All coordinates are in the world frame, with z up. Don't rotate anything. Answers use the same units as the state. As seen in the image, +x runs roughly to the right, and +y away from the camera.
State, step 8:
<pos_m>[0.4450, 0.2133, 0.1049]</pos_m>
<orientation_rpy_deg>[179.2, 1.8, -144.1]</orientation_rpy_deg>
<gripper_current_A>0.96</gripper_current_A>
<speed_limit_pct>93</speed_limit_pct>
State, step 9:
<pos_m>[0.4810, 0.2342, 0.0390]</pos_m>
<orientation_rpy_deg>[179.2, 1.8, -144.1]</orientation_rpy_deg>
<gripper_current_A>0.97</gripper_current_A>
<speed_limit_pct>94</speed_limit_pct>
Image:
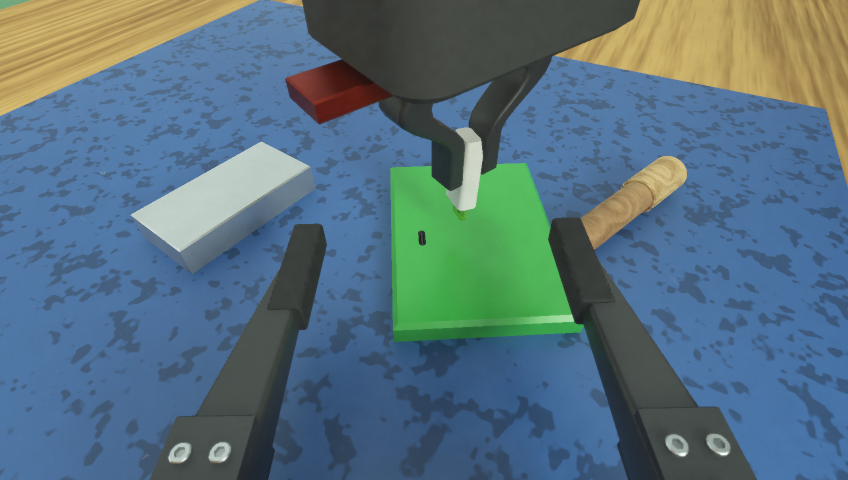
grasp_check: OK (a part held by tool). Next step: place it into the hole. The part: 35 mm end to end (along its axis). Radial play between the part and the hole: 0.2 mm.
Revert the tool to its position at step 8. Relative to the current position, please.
[-0.0360, -0.0209, 0.0659]
